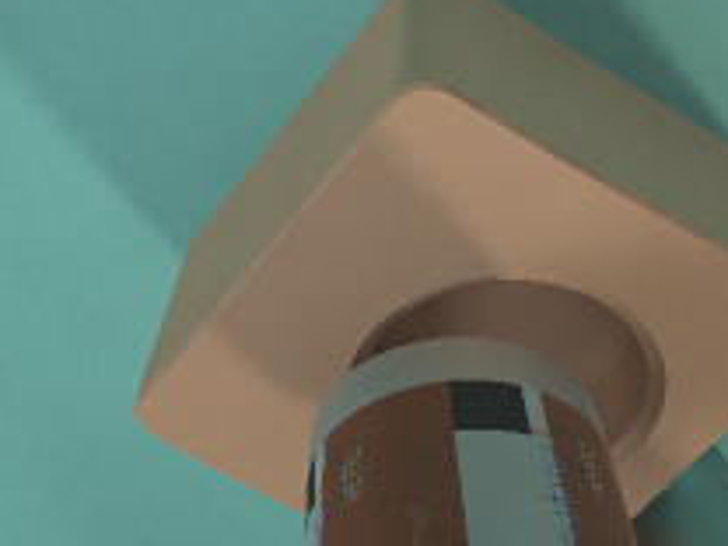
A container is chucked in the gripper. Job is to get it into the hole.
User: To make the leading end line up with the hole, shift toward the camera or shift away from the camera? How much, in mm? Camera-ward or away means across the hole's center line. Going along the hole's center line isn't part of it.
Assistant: Away, 0.4 mm

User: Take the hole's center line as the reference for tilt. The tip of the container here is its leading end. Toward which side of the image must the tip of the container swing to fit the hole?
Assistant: Right

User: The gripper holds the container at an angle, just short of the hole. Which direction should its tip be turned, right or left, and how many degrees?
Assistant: Right, 3 degrees

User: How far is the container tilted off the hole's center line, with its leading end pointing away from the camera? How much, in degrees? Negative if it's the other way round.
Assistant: 1

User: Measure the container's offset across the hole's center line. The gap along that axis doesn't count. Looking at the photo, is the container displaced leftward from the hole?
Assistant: Yes

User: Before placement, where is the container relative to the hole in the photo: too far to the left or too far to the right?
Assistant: It's too far to the left.
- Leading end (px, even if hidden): (454, 435)
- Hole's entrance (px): (506, 399)
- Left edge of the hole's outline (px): (361, 405)
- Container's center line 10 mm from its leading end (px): (460, 486)
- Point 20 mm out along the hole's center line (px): (516, 501)
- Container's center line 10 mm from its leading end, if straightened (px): (456, 487)
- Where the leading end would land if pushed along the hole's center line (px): (453, 400)
